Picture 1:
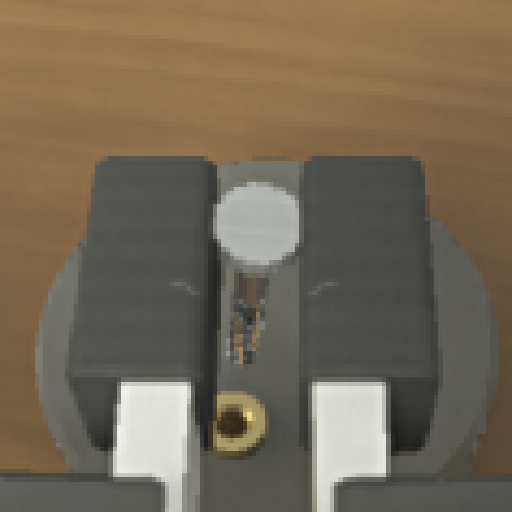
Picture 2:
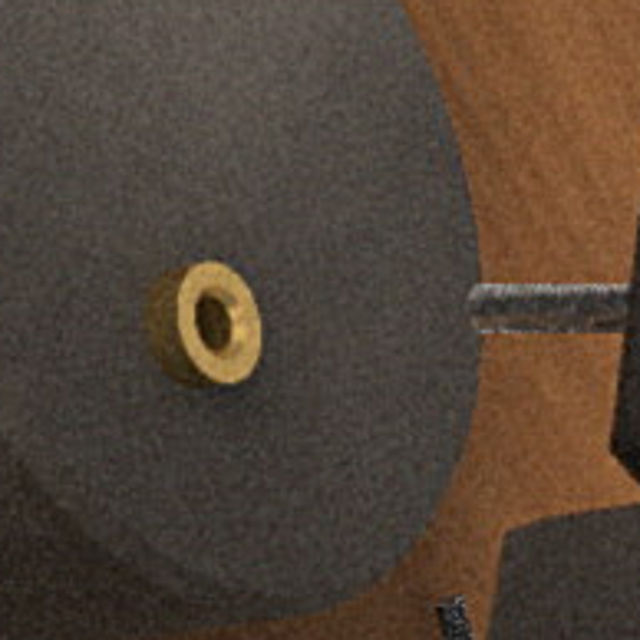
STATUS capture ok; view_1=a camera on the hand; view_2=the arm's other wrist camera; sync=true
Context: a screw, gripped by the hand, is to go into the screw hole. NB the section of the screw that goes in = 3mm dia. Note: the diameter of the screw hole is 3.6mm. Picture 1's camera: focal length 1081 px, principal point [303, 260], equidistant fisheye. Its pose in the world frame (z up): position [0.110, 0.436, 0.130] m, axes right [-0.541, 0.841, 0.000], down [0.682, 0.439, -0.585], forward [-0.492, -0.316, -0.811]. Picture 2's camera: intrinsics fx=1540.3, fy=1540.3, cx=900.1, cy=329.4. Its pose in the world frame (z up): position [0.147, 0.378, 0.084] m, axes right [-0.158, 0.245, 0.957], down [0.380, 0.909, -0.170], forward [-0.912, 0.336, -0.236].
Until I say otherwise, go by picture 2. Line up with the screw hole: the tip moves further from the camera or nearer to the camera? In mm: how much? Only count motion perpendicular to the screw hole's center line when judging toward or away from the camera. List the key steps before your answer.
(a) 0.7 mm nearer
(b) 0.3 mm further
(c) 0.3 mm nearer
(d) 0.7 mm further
Picture 2: tip at [478, 308], screw hole at [220, 322]
Picture 1: tip at [242, 352], screw hole at [232, 421]
Let g be the gap along the axis, d the offset away from picture 2's camera, and s the offset downward in picture 2
s ≈ 2.2 mm
In picture 2 it looks 13.9 mm out along the axis: 0.8 g + 0.6 d - 0.01 s = 13.9
In picture 1 it looks 1.8 mm across the axis (right is positive): 0.83 d + 0.55 s = 1.8
Solving: g = 16.9 mm, d = 0.7 mm
Answer: a
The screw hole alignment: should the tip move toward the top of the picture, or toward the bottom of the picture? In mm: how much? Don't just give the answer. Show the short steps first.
Tip at [478, 308], screw hole at [220, 322]
Gap along the axis ≈ 16.9 mm
Pushed straight in, it lands at [236, 355]
Its miss has a component of 35.4 px toward the bottom of the picture
Scale that way ≈ 16.18 px/mm
Offset = 35.4 / 16.18 = 2.2 mm
Answer: Up, 2.2 mm
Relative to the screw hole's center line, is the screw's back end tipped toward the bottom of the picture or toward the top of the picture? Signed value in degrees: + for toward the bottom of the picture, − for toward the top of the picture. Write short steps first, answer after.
Tip at [478, 308]
10 mm back along its center line: [633, 309]
If it were straight, that would be at [631, 278]
The difference has a component of 30.6 px toward the bottom of the picture
At about 17.21 px/mm, that's 30.6 / 17.21 = 1.8 mm
Its back end leans asin(1.8 / 10) = 10° that way, so its tip points toward the top of the picture
Answer: +10
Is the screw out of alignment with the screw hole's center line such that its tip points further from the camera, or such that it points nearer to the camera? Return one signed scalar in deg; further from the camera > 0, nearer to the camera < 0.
+2
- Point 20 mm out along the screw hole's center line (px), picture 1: [220, 326]
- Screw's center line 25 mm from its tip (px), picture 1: [257, 232]
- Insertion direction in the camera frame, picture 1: [0.00, 0.59, 0.81]
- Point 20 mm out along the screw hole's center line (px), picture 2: [511, 263]
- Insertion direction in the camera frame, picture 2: [-0.96, 0.17, 0.24]
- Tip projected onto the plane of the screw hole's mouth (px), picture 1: [249, 430]
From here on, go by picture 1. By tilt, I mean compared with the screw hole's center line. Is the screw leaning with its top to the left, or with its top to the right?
Top to the right
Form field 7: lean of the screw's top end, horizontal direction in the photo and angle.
Right, 4°
